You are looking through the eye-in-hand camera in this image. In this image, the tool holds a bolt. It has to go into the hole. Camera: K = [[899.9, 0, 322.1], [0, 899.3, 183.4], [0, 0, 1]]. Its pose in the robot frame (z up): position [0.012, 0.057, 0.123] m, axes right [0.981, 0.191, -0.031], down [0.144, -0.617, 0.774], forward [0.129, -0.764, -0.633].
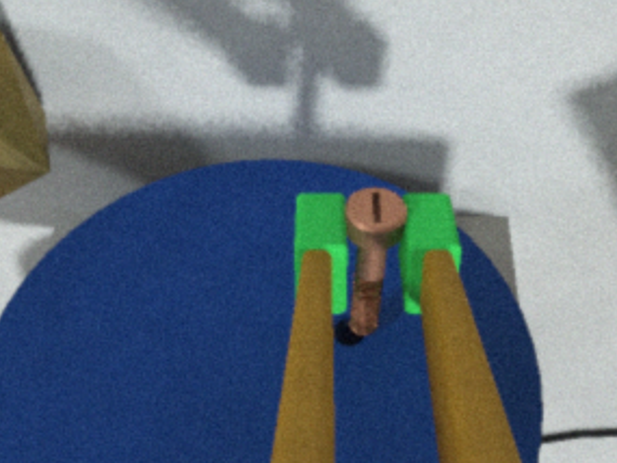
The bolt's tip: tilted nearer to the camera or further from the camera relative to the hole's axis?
nearer
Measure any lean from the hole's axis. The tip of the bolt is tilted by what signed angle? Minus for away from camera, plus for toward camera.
+5°
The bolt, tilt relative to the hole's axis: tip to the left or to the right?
left
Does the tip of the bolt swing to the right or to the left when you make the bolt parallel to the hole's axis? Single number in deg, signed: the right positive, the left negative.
3
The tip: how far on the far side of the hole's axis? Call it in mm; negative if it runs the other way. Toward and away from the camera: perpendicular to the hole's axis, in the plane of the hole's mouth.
0.9
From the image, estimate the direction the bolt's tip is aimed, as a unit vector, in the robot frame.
[0.16, -0.98, 0.10]
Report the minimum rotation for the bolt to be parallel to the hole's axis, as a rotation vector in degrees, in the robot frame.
[5, 1, 3]
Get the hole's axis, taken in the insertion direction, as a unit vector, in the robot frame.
[0.21, -0.98, 0.00]
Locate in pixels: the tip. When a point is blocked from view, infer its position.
(363, 324)
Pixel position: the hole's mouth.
(350, 329)
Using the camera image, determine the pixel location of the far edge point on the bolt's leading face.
(363, 313)
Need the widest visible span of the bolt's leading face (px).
27 px
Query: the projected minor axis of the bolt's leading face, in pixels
22 px
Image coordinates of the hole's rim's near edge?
(349, 343)
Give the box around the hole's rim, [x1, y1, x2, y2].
[334, 316, 365, 343]
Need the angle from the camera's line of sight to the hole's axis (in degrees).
30°
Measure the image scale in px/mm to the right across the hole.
5.7
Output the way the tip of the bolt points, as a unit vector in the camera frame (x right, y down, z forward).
[-0.03, 0.70, 0.71]
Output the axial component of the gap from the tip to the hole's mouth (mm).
0.4 mm
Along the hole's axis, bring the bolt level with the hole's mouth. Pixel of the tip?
(363, 325)
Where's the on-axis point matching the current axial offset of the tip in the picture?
(350, 328)
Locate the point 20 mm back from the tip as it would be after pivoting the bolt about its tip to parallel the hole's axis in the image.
(365, 260)
